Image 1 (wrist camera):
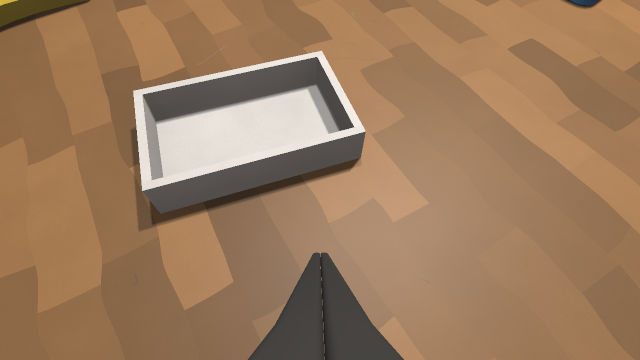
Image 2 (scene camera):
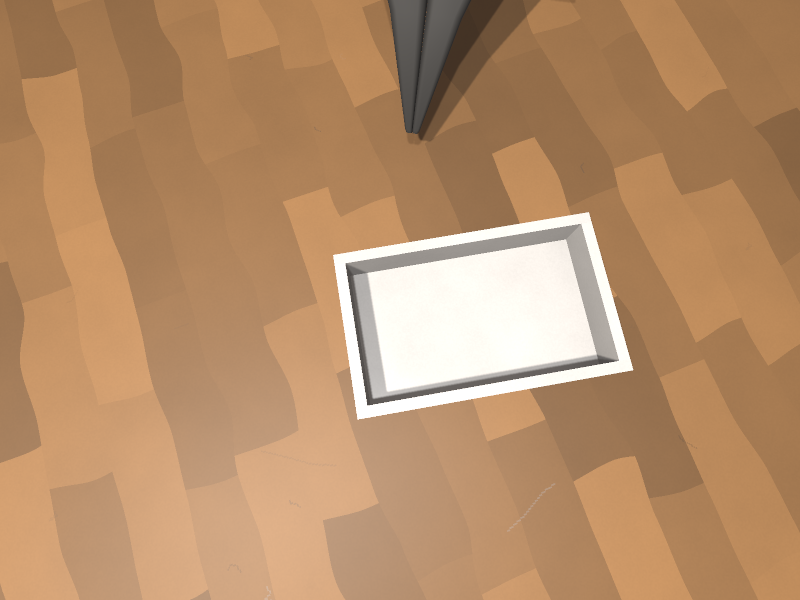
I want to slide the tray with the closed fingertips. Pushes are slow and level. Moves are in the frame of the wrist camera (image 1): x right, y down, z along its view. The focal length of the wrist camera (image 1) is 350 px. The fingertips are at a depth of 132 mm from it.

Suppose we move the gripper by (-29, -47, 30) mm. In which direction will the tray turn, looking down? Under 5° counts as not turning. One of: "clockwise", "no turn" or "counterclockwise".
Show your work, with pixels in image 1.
The push goes from (320, 258) to (256, 141).
In image 1, it goes mostly up.
The center of mass is at (249, 128). Projected to the push's height, it's at (247, 118).
The push's line passes through the center of mass.
Pushing up, through the center of mass, slides it with almost no turn.
Answer: no turn

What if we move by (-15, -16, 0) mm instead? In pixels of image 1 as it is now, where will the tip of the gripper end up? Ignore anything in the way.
(280, 217)

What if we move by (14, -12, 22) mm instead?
(352, 219)
